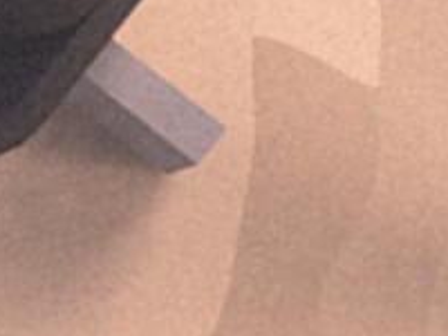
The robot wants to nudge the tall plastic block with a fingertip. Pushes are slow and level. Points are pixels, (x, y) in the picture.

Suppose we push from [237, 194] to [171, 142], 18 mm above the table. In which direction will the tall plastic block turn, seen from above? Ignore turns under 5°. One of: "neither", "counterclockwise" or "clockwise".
neither
